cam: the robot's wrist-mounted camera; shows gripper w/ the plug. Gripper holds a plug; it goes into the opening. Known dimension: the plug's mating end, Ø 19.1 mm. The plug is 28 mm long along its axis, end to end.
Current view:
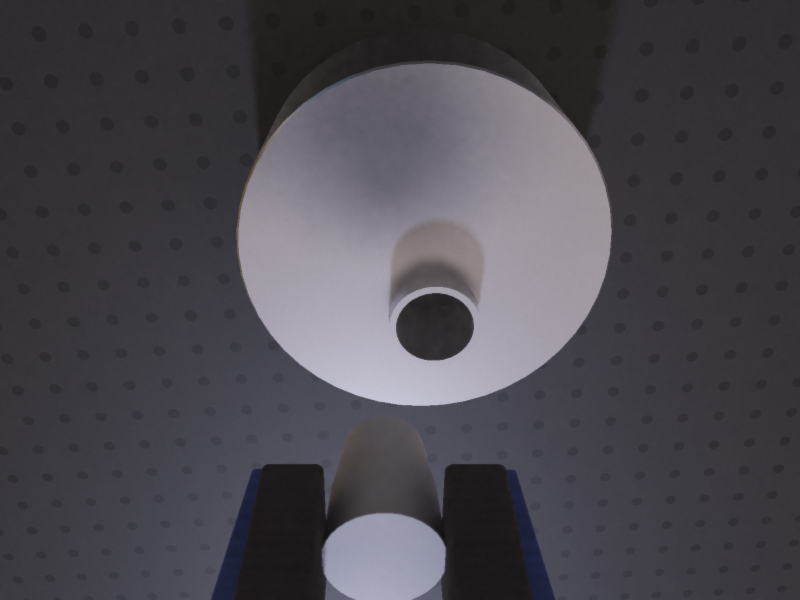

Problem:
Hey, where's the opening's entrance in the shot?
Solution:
(434, 327)
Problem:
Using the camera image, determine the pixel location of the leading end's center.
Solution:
(383, 447)
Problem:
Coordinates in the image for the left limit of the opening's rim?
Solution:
(395, 329)
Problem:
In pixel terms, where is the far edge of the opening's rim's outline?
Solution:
(436, 360)
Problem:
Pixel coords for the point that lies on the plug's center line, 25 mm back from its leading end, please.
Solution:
(384, 544)
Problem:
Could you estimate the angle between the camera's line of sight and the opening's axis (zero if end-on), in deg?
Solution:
30°
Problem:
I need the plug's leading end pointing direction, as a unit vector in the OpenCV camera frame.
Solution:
[-0.02, -0.47, 0.88]
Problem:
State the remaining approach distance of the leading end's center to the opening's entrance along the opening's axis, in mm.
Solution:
51.7 mm
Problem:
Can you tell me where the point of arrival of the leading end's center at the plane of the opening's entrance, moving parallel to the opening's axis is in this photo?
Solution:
(384, 316)
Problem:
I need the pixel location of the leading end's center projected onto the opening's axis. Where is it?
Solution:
(449, 460)
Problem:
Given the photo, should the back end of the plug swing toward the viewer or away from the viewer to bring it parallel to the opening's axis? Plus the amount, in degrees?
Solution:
0°
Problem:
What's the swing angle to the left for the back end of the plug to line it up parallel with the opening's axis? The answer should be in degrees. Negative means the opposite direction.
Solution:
0
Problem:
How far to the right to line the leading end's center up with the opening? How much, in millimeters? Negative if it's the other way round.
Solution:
12.5
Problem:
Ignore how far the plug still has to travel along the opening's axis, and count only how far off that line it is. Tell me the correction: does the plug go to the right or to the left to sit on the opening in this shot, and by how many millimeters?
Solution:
To the right, 12.5 millimeters
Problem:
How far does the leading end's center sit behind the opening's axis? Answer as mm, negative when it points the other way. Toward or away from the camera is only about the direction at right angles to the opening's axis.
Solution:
-4.1
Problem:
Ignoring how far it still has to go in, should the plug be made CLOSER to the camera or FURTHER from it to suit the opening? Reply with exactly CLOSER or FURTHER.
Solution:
FURTHER
